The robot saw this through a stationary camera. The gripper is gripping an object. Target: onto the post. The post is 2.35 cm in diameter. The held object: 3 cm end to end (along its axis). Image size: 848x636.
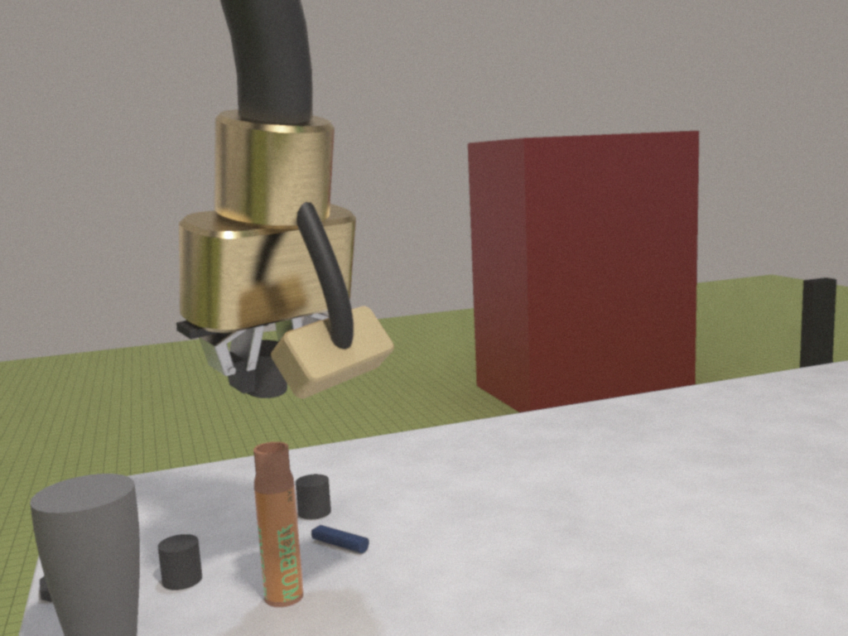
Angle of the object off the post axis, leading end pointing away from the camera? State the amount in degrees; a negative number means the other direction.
11

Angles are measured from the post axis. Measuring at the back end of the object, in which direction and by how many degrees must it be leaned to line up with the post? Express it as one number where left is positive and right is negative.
+6°

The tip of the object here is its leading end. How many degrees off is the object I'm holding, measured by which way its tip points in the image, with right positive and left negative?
-6°

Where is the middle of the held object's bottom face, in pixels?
(265, 388)

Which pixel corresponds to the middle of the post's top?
(270, 447)

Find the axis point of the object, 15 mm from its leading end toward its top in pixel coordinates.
(266, 368)

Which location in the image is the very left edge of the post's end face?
(253, 449)

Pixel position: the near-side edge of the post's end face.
(271, 453)

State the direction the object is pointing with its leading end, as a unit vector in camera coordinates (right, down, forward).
[-0.10, 0.93, 0.35]

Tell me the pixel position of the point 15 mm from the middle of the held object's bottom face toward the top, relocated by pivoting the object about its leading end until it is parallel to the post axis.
(263, 367)

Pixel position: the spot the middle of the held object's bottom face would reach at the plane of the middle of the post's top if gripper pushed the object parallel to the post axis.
(270, 445)
